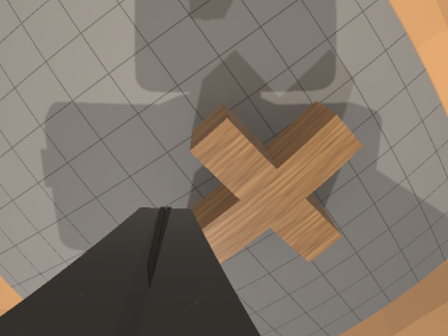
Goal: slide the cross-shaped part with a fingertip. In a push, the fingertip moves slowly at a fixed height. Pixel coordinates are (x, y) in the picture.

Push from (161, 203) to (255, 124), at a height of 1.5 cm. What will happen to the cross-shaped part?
It slides, and turns clockwise by about 40° (seen from above).
